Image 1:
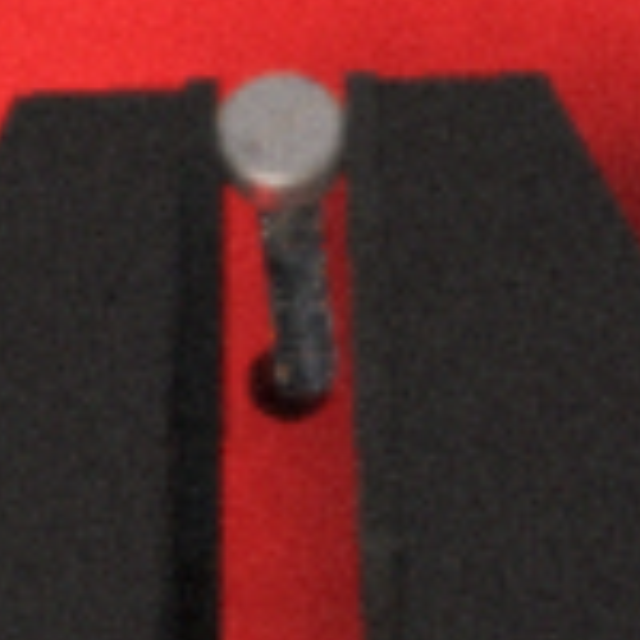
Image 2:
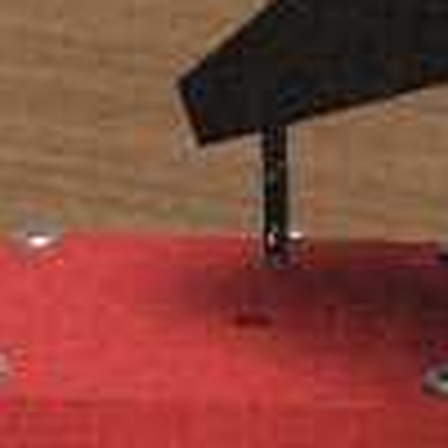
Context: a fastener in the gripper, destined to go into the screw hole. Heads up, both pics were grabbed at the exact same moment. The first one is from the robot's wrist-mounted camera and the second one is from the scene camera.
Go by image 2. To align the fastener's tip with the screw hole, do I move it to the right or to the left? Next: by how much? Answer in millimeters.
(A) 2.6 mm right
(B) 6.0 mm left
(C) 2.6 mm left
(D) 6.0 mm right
C
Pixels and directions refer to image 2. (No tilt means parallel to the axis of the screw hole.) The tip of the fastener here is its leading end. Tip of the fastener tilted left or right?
Right
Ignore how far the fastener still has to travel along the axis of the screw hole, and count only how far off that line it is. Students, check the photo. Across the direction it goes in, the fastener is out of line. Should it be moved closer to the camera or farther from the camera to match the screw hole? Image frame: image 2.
Farther
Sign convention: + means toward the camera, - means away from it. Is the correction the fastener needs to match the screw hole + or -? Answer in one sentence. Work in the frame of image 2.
The correction is -.
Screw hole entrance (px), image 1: x=290, y=381
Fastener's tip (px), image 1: x=306, y=370
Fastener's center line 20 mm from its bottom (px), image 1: x=283, y=154
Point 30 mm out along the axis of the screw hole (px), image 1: x=267, y=80
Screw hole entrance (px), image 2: x=251, y=321
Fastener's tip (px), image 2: x=277, y=264
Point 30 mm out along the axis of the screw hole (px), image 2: x=256, y=46
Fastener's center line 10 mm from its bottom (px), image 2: x=275, y=173
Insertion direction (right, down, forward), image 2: [0.03, 0.88, 0.48]
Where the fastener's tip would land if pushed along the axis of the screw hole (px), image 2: x=275, y=325
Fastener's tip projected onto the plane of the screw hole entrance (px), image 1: x=310, y=431
